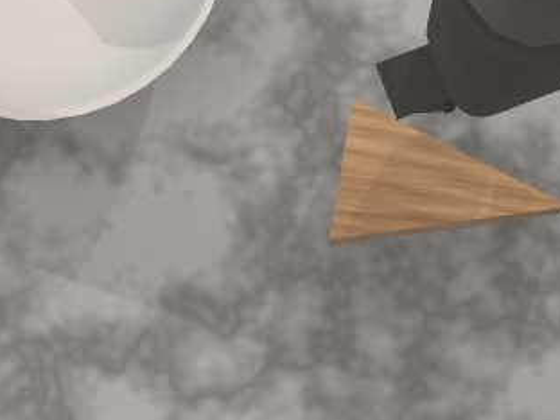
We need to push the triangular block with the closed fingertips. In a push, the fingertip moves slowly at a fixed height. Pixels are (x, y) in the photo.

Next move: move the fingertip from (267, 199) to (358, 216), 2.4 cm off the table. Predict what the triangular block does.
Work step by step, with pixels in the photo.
In the photo, it goes mostly right.
The center of mass is at (415, 185).
The push's line passes below the center of mass.
Pushing right, below the center of mass, turns it counterclockwise.
Answer: It slides, and turns counterclockwise by about 20° (seen from above).
